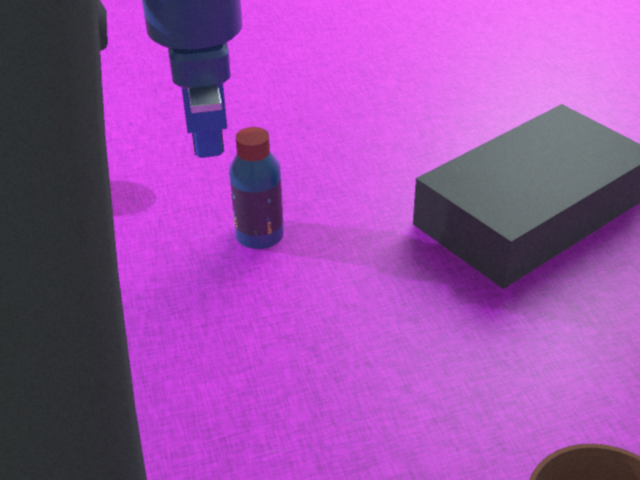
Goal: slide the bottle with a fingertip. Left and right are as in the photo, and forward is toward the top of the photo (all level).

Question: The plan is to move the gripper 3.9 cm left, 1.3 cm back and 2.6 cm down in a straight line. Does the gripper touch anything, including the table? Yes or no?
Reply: No
